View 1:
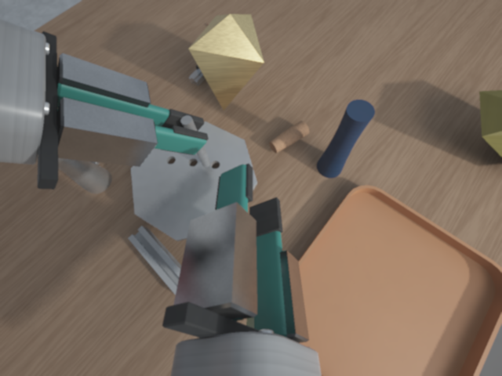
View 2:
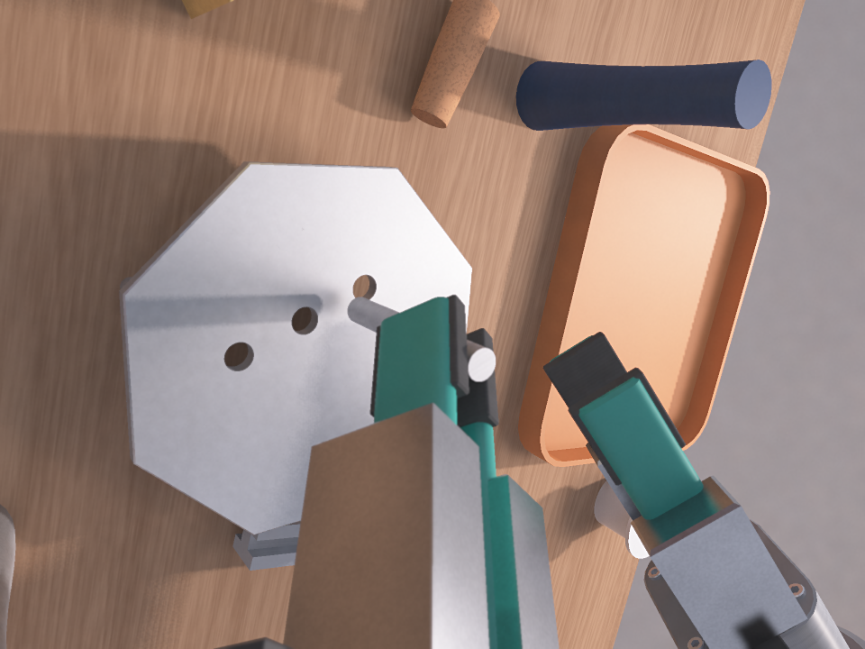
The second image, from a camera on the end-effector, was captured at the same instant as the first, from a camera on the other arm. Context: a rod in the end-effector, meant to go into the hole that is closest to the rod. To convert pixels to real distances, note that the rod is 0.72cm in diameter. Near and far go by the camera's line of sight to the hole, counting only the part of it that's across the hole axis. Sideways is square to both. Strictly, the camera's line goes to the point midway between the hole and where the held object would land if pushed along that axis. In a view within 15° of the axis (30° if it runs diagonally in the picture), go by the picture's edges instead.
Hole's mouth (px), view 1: (215, 164)
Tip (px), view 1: (206, 163)
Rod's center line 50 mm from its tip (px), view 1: (188, 124)
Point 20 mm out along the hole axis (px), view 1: (210, 153)
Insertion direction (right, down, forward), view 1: [0.05, 0.37, 0.93]
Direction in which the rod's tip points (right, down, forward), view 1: [0.07, 0.41, 0.91]
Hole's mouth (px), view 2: (364, 288)
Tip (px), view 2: (359, 309)
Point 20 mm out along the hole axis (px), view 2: (404, 304)
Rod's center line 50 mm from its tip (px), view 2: (468, 358)
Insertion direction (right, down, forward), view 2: [-0.59, -0.26, 0.76]
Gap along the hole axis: 5.5 mm
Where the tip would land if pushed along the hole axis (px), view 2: (349, 305)
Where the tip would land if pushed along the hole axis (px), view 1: (207, 166)

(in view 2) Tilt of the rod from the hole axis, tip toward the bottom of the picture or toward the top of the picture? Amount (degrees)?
Down, 1°

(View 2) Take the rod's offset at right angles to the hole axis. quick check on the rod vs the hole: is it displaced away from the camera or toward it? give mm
toward the camera, 2.5 mm

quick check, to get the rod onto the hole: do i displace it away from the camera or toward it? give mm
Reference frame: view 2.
away from the camera, 2.5 mm

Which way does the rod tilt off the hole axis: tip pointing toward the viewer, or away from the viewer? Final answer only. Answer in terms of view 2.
Away
